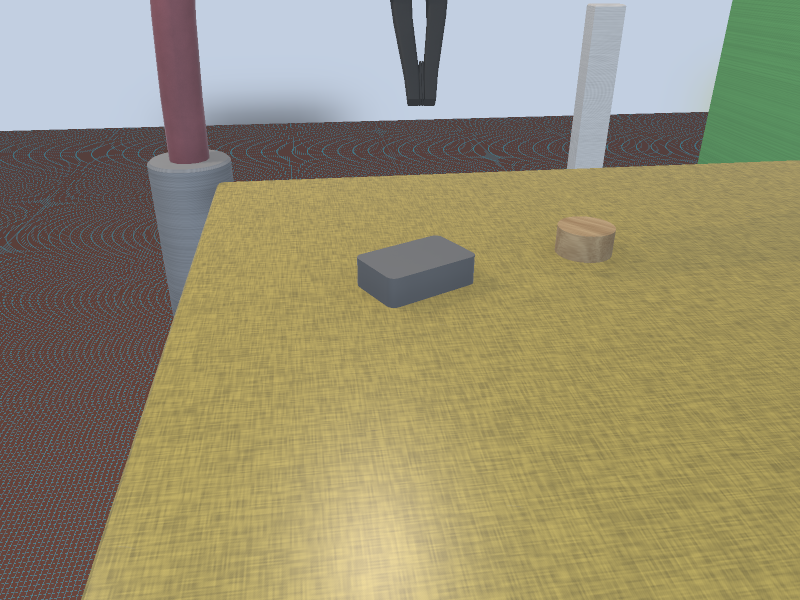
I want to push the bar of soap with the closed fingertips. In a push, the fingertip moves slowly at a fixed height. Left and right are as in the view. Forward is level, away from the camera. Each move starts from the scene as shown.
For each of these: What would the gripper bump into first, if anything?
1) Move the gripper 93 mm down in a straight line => Nothing
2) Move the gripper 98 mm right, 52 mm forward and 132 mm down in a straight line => The table
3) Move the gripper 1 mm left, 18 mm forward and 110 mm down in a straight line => Nothing
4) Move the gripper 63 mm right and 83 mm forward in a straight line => Nothing
